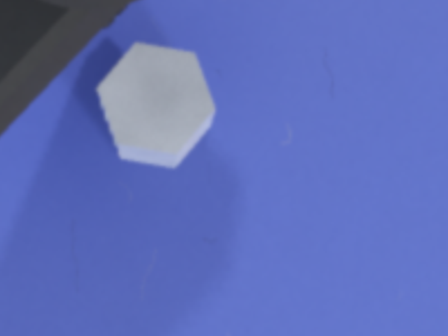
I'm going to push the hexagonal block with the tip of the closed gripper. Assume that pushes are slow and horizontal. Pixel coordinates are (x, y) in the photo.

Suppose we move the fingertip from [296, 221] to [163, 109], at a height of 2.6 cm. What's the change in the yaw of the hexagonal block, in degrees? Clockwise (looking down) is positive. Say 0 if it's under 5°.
0
